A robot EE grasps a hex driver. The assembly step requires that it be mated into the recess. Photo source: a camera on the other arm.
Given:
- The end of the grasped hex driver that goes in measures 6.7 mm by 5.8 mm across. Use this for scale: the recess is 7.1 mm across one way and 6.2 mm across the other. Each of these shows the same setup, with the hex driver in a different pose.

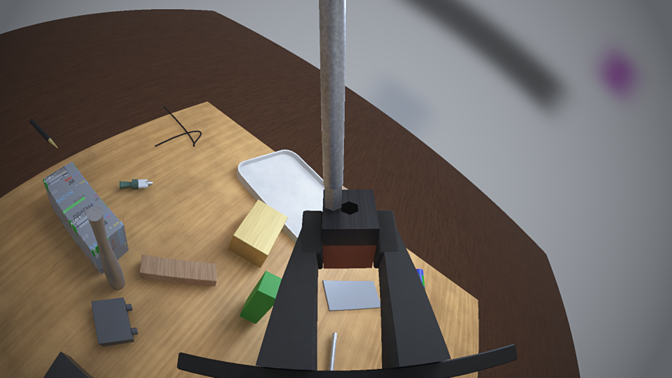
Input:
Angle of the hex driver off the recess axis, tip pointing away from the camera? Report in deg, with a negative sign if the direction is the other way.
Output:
-2
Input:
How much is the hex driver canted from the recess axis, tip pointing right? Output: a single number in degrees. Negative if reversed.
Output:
0
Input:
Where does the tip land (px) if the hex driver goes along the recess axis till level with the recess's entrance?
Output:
(333, 205)
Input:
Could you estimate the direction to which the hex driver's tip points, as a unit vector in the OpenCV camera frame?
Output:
[0.00, 0.79, 0.61]

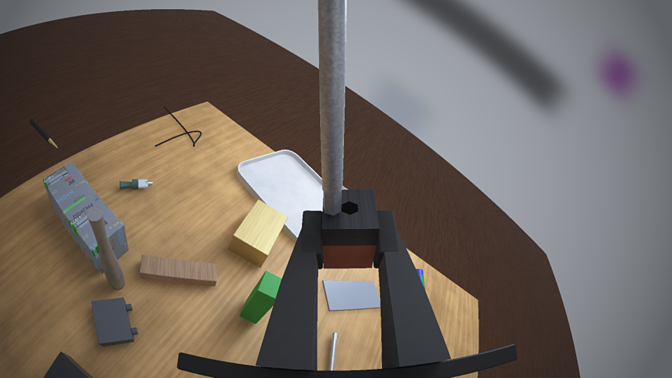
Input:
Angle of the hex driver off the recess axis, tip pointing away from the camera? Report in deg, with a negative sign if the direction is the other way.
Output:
0
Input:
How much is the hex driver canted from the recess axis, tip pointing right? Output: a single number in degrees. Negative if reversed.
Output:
0
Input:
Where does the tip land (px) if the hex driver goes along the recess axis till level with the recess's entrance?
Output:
(332, 210)
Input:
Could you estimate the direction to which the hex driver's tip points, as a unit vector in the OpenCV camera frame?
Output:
[0.00, 0.77, 0.63]

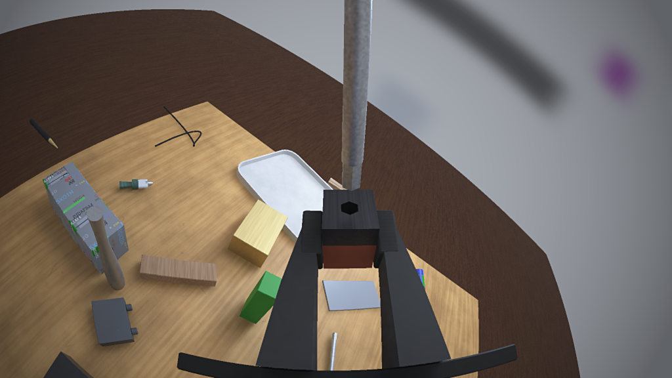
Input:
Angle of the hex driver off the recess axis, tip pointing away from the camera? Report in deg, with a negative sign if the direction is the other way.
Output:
0
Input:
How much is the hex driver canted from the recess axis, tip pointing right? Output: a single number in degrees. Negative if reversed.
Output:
0
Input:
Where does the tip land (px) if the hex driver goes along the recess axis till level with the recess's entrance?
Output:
(349, 207)
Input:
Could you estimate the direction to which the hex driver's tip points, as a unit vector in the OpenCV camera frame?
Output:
[0.00, 0.77, 0.63]

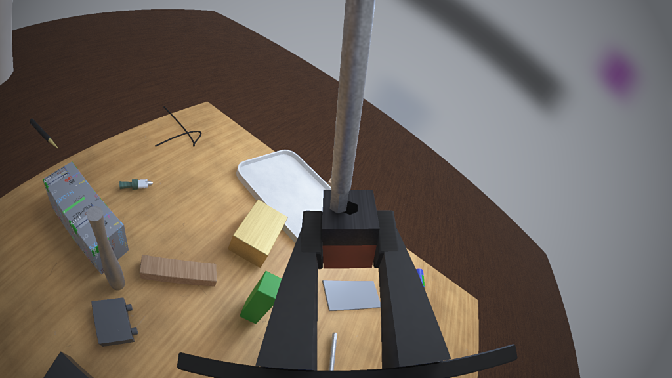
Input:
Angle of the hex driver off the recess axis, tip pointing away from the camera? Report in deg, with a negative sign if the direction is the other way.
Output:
3
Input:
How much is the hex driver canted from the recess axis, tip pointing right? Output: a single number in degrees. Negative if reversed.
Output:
-4
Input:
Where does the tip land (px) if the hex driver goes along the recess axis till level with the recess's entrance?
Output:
(338, 208)
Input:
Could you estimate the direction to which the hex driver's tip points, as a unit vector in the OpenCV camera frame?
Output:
[-0.06, 0.73, 0.68]

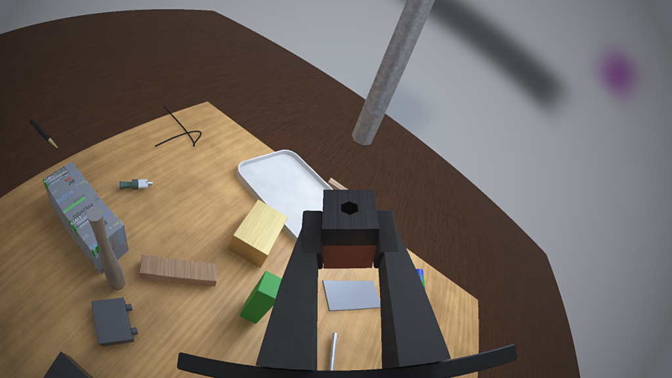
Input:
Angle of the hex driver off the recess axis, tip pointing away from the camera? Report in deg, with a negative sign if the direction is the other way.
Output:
-3
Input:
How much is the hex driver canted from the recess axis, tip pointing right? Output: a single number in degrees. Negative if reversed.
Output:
-18
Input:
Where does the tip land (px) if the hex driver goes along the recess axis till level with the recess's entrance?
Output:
(356, 202)
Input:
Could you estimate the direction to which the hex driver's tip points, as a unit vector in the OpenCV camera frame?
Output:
[-0.31, 0.75, 0.58]

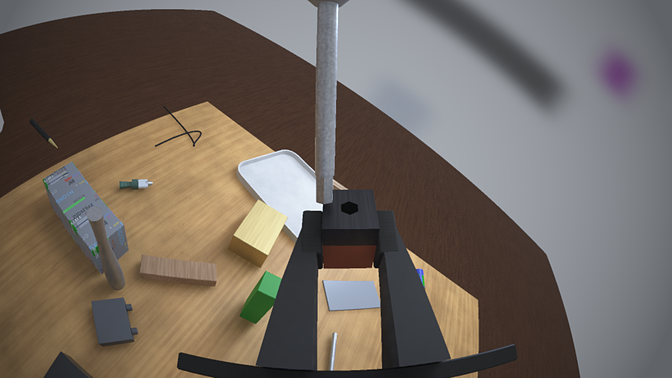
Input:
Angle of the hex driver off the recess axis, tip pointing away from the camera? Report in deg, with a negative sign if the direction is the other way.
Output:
-20
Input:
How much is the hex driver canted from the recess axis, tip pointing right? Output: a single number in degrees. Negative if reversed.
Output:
-1
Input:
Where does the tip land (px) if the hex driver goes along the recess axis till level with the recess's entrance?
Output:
(324, 205)
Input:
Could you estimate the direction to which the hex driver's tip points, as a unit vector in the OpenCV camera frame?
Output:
[-0.02, 0.94, 0.33]

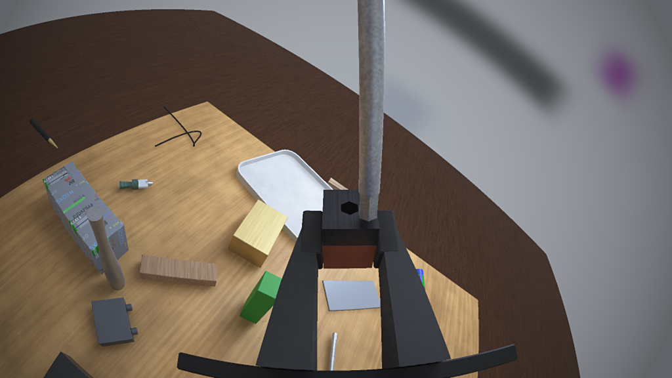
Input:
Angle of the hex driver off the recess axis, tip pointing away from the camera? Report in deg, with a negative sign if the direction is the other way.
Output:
-7
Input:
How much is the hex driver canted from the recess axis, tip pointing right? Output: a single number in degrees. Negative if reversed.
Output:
3
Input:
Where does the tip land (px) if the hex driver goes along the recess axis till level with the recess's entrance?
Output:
(367, 220)
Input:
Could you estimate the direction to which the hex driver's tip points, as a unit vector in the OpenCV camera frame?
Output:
[0.04, 0.85, 0.53]
